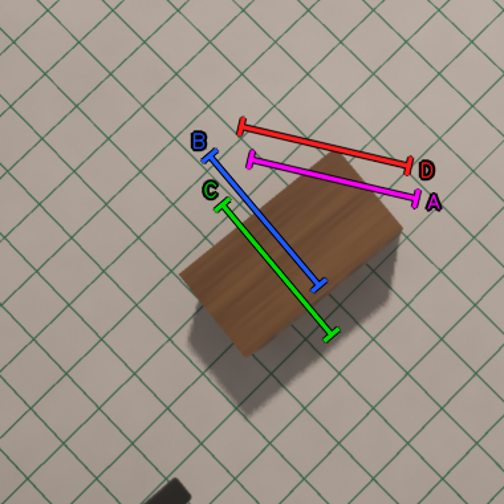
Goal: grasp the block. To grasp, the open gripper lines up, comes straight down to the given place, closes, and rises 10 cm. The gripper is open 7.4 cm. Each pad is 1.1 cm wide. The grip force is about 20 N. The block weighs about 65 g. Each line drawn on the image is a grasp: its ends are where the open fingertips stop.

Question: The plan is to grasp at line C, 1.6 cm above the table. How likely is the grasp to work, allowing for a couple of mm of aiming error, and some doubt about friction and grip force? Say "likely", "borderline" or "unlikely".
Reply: likely
